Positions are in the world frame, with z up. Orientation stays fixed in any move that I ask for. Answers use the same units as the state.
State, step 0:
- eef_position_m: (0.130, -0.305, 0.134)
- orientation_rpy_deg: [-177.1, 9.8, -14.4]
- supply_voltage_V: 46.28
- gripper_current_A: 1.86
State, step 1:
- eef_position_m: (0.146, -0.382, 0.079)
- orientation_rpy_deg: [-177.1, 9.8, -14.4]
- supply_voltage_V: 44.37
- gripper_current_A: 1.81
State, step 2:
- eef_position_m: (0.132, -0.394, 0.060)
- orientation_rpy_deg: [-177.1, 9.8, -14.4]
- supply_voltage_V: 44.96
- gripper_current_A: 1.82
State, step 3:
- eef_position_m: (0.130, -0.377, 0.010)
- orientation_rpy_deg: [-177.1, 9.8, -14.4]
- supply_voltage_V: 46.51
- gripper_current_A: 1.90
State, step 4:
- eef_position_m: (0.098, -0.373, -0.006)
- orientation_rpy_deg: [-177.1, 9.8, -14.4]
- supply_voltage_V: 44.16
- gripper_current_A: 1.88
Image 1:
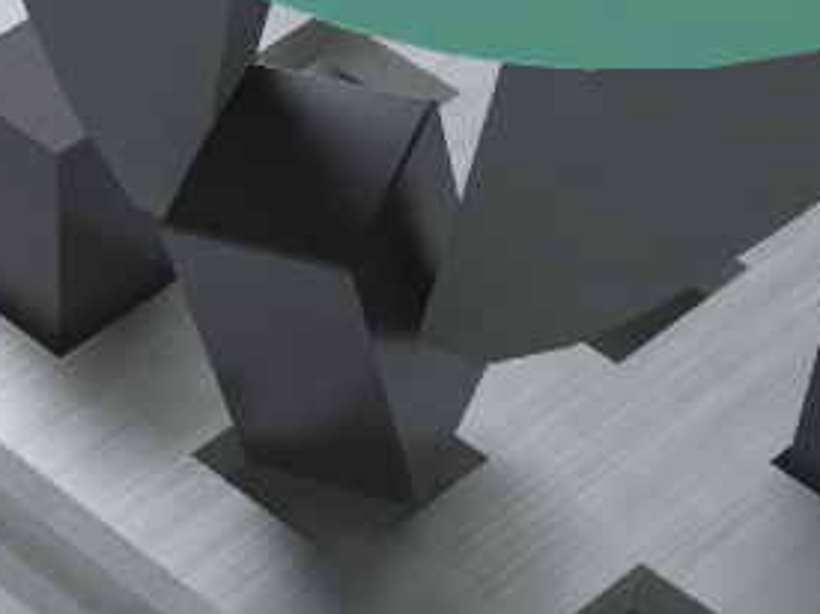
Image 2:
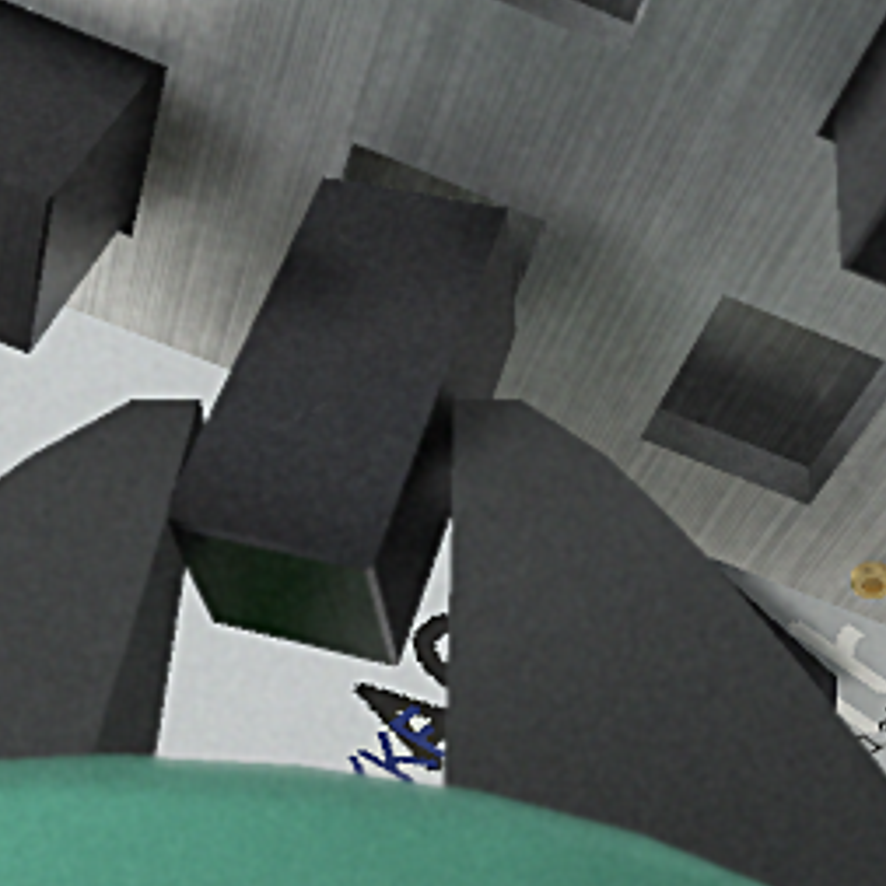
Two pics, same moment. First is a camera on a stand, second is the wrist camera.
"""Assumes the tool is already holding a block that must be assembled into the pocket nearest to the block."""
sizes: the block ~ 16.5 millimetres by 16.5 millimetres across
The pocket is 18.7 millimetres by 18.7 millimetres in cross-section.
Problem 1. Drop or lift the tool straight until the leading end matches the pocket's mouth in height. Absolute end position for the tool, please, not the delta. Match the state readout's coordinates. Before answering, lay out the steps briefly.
Now at (0.098, -0.373, -0.006)
Move by (0.000, 0.000, -0.003)
x: 0.098 + 0.000 = 0.098
y: -0.373 + 0.000 = -0.373
z: -0.006 - 0.003 = -0.009
Final answer: (0.098, -0.373, -0.009)
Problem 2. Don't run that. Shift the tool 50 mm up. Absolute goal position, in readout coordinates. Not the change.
(0.098, -0.373, 0.044)
